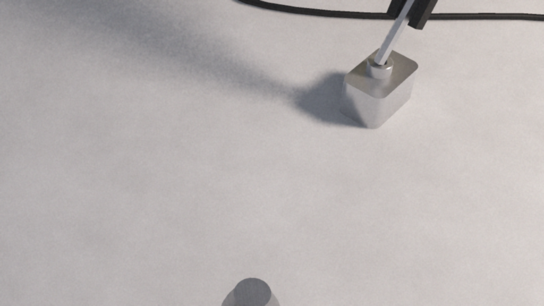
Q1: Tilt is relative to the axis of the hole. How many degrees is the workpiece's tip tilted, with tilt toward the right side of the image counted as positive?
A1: -16.0°

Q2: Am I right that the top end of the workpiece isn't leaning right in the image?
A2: No

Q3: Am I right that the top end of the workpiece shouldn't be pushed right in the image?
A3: Yes

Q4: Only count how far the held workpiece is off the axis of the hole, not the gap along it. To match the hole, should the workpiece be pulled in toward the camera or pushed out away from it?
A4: Pushed out

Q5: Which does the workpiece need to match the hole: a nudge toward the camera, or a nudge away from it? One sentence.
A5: It needs a nudge away from the camera.

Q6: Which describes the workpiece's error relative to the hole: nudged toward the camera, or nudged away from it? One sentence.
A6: It's nudged toward the camera.

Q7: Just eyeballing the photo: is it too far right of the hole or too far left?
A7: It's too far left.

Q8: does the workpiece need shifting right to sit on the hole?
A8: yes

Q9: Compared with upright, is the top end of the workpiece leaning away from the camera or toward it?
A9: away

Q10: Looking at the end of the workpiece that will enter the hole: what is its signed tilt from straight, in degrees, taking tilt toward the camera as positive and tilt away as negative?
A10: 11.2°

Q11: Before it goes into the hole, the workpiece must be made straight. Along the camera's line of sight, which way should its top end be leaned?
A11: Toward the camera
